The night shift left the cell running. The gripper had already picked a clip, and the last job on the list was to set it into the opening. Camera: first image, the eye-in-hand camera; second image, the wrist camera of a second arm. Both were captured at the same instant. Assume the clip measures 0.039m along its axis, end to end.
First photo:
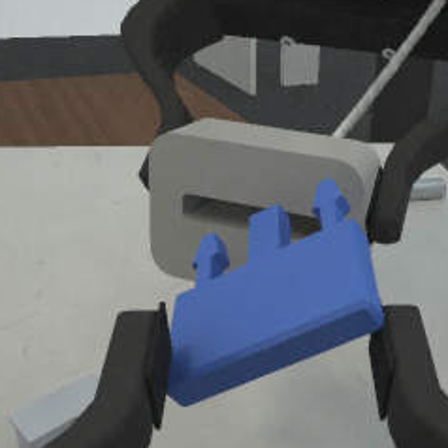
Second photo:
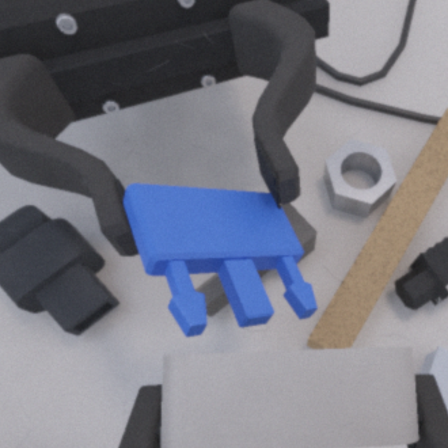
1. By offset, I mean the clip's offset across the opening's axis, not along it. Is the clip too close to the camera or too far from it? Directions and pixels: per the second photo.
Too close

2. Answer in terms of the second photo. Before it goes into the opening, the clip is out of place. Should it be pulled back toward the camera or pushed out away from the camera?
Pushed out

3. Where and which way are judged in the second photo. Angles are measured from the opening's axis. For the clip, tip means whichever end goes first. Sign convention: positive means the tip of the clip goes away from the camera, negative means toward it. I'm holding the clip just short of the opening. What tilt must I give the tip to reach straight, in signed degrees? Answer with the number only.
18.4

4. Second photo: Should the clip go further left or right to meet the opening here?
right

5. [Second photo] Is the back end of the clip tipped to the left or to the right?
left

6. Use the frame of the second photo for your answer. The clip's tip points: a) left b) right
b
